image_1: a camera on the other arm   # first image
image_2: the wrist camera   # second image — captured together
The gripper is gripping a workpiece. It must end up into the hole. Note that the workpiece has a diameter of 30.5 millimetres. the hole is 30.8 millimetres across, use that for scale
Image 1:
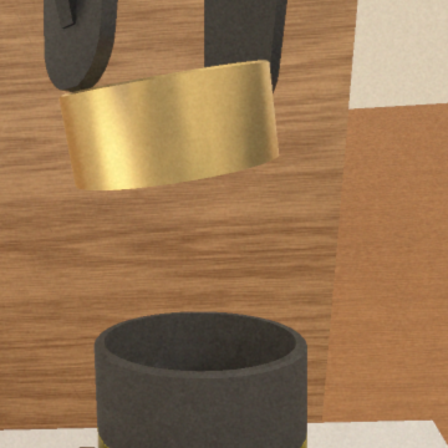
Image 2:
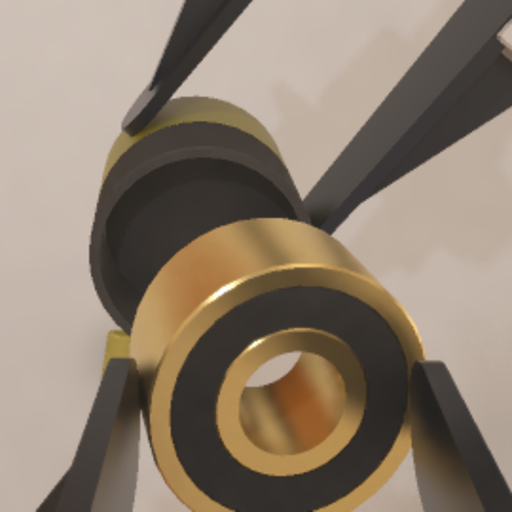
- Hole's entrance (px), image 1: (198, 337)
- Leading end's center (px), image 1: (175, 168)
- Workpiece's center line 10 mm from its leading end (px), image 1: (165, 101)
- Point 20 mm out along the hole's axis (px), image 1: (196, 215)
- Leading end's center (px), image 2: (257, 341)
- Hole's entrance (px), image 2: (202, 256)
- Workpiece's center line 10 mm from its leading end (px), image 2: (283, 387)
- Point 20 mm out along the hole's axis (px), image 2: (210, 321)
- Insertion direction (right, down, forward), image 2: [-0.02, -0.17, 0.99]
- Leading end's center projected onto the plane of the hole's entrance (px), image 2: (237, 247)
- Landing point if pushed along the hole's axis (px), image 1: (179, 345)
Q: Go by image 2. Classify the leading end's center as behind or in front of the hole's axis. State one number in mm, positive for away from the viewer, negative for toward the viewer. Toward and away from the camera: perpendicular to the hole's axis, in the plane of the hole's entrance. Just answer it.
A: -0.6
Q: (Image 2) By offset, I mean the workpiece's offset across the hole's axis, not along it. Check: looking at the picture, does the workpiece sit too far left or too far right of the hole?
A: Too far right
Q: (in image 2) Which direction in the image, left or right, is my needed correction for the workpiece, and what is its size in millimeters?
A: Left, 5.4 mm
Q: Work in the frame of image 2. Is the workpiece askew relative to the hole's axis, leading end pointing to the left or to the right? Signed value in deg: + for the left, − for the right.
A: 10
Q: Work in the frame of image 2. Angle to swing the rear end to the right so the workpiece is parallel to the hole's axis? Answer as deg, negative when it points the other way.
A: -10
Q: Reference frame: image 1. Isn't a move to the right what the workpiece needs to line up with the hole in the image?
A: Yes
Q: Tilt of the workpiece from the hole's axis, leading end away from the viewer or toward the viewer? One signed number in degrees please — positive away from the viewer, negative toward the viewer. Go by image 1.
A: 7
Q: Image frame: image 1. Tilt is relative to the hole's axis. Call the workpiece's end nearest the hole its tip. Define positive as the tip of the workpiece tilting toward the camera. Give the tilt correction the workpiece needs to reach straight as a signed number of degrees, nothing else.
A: 7
